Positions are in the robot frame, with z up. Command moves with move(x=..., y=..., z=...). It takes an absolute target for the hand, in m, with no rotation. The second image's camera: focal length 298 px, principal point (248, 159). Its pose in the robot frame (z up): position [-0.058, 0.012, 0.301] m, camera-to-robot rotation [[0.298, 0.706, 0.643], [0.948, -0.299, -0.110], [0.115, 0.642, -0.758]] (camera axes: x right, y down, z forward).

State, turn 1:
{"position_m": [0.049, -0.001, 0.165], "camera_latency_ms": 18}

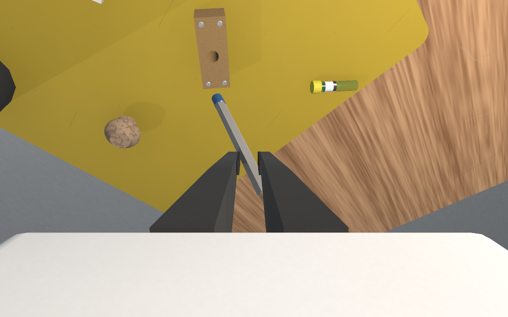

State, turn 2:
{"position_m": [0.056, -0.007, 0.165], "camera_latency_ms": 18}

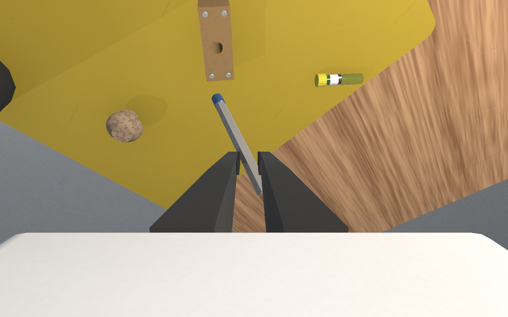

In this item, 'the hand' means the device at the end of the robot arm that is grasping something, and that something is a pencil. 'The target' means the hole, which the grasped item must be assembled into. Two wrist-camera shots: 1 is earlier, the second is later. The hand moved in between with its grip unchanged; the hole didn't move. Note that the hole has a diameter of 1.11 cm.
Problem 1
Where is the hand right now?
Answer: [0.056, -0.007, 0.165]

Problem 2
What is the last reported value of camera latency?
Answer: 18 ms
